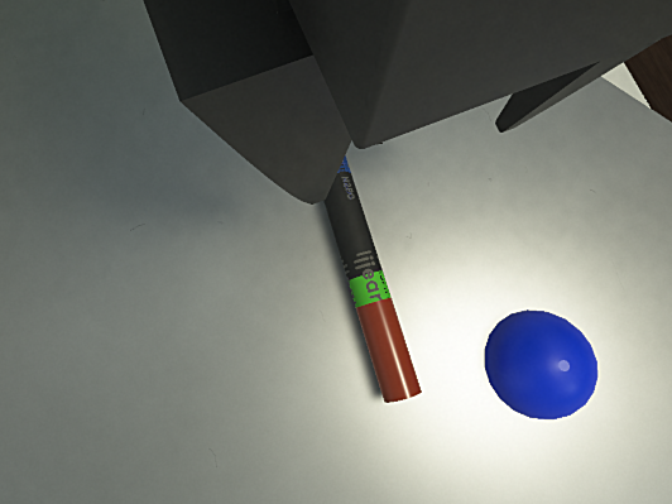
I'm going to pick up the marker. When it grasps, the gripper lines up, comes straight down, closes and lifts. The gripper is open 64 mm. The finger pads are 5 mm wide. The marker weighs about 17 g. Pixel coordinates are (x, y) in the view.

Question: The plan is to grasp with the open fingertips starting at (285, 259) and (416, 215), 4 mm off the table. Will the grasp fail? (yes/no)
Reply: no
